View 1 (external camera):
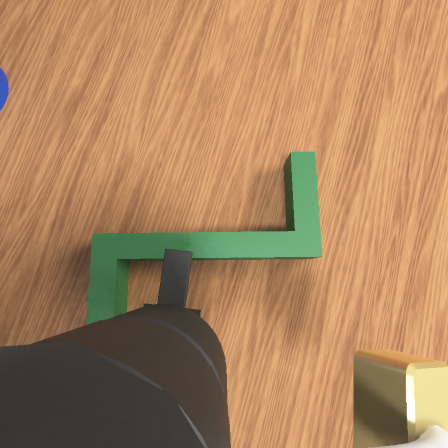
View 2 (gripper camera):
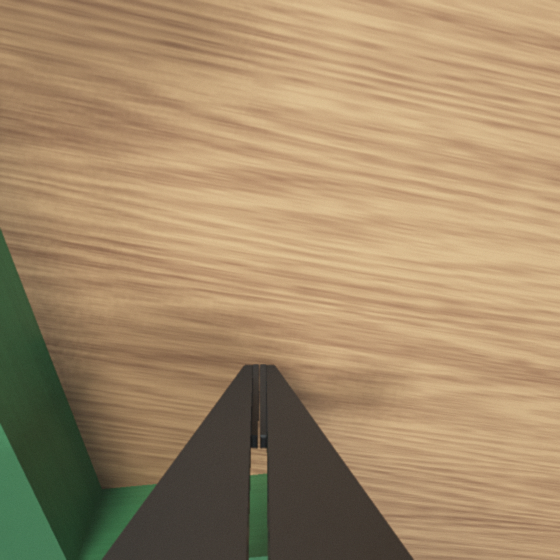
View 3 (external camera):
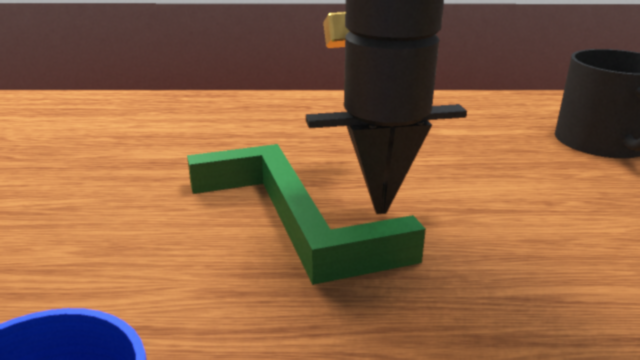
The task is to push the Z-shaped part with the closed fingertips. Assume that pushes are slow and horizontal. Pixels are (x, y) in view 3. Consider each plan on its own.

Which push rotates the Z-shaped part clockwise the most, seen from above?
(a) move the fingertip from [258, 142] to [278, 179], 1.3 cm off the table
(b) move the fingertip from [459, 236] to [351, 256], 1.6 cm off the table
(b)

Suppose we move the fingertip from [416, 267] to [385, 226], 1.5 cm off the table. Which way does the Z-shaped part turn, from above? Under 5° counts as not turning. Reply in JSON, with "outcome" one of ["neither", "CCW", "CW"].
{"outcome": "CCW"}

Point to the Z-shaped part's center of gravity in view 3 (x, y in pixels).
[292, 203]

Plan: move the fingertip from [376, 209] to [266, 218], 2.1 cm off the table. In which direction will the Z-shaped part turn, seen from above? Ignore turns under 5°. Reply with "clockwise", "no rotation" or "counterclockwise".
clockwise

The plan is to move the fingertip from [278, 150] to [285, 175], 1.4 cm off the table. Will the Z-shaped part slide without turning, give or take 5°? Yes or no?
Yes

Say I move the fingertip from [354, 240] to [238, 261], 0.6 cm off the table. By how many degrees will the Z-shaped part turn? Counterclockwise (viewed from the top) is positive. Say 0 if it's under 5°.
-33

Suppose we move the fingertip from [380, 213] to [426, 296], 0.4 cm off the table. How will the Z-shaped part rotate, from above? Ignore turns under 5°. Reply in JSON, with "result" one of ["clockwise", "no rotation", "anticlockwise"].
{"result": "clockwise"}

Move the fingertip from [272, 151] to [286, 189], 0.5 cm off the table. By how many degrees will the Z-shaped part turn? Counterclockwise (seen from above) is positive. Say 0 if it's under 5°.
0

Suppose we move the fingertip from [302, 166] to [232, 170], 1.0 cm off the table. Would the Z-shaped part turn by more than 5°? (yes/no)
yes

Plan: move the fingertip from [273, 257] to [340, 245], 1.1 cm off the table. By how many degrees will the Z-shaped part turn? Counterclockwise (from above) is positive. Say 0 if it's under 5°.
18
